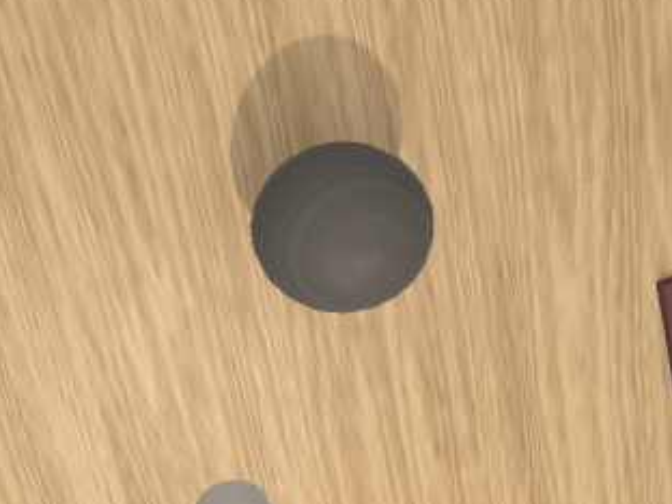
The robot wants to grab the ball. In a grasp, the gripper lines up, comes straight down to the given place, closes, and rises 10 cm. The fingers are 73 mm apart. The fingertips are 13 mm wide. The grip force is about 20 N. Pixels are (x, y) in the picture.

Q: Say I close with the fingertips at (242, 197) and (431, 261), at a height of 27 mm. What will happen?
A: It's held firmly, and lifts cleanly.
